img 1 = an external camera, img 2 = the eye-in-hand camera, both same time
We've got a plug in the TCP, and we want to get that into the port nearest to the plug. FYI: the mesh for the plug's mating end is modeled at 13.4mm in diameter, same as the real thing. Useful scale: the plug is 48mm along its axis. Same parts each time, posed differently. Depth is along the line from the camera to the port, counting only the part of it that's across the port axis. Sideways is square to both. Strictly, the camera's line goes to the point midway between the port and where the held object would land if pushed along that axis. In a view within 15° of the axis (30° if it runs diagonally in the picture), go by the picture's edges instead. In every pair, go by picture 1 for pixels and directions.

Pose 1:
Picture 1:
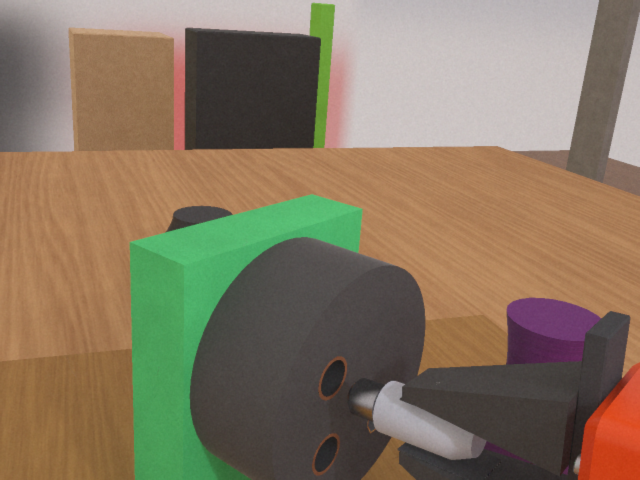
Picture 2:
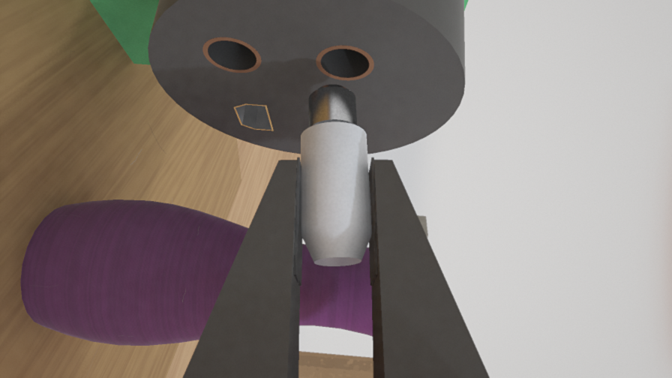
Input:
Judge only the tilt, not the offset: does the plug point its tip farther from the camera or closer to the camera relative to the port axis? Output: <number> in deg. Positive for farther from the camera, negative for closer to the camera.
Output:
4.0
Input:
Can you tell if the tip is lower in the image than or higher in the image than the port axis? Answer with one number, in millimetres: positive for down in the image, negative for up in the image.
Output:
1.9
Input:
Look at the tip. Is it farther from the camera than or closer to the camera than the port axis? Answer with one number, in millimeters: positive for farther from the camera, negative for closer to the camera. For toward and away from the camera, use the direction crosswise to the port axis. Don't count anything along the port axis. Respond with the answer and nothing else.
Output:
2.4
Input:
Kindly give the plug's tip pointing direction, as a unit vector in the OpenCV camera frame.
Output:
[-0.78, -0.15, 0.61]

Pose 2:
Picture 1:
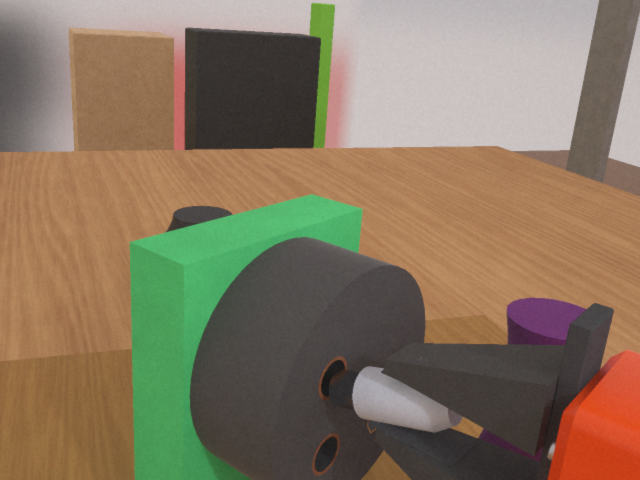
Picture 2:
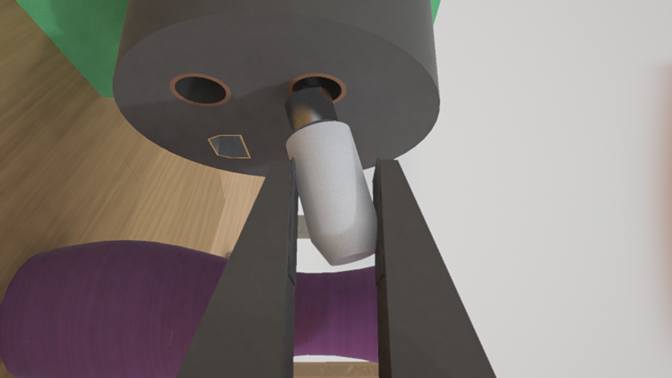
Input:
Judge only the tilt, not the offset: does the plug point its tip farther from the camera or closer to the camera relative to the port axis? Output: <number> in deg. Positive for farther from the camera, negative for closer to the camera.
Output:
7.7
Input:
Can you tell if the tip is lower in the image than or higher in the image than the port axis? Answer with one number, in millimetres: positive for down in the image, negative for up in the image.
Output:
2.5
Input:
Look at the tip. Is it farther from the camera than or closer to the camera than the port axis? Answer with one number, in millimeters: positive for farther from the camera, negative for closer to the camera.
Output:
1.9
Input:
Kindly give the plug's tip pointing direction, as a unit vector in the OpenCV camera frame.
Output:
[-0.79, 0.00, 0.62]

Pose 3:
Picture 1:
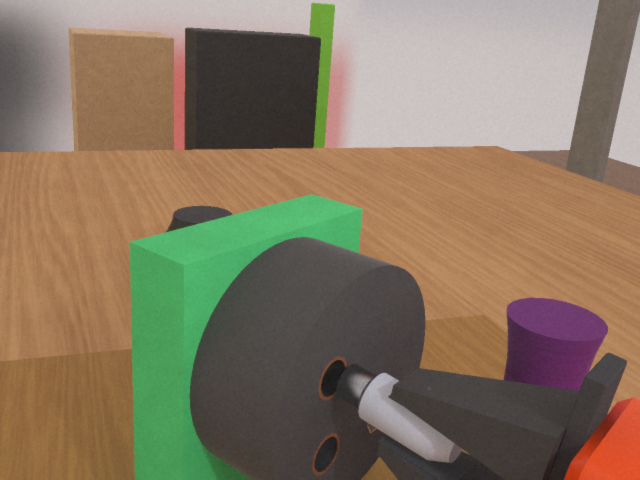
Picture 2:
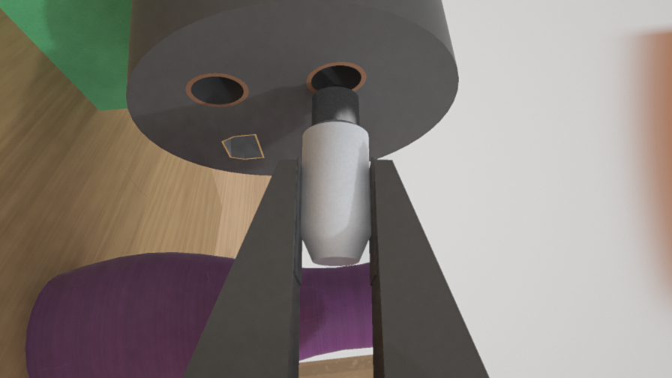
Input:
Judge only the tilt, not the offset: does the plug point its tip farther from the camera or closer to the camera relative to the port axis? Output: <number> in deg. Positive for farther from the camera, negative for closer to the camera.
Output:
-3.2
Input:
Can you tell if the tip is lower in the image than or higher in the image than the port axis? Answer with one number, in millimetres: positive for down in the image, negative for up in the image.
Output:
-1.8
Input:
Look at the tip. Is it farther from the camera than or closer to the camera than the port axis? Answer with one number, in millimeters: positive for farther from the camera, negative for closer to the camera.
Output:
3.3
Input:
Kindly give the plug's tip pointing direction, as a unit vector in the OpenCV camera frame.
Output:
[-0.76, -0.36, 0.54]

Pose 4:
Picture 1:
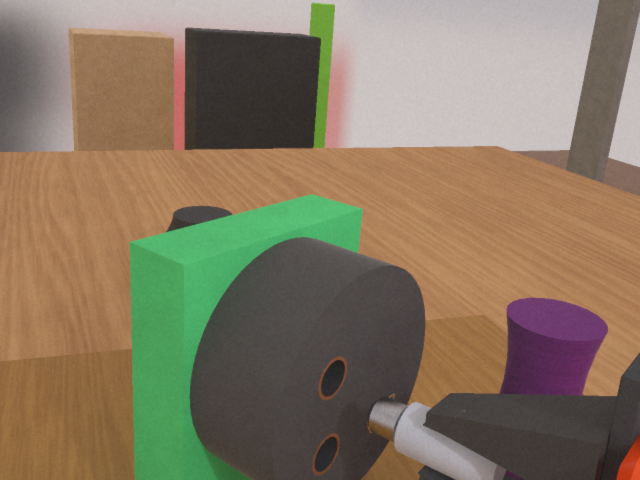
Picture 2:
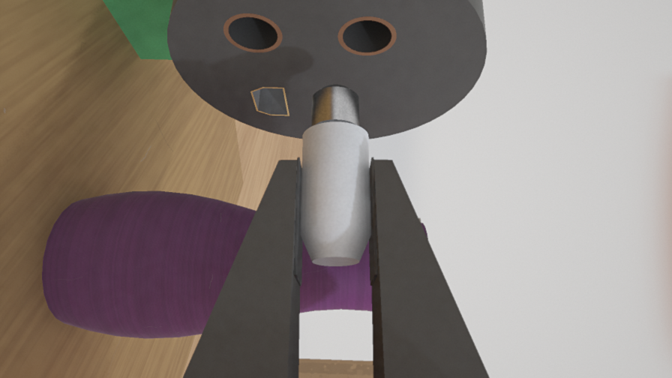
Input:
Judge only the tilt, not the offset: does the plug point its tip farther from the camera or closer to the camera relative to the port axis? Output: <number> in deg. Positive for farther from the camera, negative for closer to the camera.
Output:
0.9
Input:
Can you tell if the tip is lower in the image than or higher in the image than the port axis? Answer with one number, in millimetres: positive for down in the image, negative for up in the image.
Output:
4.3
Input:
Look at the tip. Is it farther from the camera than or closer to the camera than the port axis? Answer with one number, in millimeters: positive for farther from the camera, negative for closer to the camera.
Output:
8.6
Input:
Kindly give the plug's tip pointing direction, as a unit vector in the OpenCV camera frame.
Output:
[-0.78, -0.23, 0.58]
